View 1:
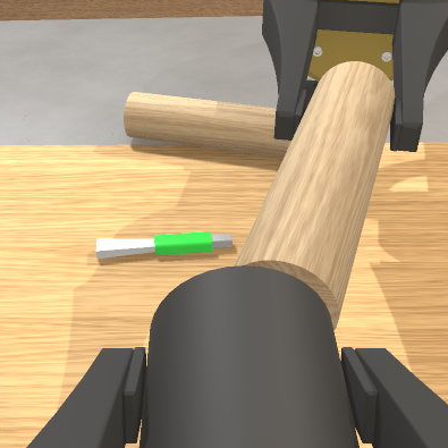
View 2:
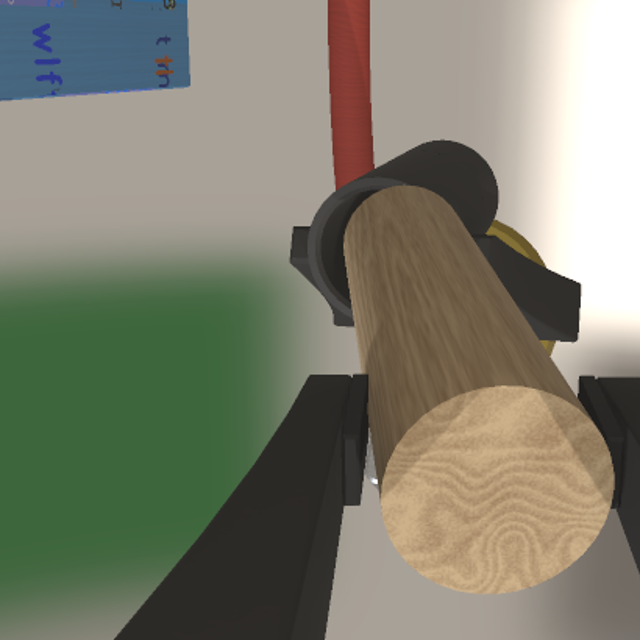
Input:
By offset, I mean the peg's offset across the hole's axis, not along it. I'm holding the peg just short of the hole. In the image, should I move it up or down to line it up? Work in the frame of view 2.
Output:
down
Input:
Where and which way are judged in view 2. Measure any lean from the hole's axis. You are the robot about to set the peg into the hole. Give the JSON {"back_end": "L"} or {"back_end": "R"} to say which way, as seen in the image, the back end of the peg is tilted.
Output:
{"back_end": "R"}
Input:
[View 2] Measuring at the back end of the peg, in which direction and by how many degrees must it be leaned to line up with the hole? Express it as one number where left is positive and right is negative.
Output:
+18°
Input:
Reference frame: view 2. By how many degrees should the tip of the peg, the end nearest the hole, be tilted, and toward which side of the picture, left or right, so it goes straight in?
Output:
18° to the right
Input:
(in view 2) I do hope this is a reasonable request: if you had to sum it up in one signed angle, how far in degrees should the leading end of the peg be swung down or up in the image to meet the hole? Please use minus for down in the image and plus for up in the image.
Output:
-3°
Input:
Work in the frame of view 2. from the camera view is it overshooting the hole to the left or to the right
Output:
to the right
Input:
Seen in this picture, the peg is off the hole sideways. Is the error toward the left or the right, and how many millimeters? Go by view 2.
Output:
Toward the right, 10.7 mm
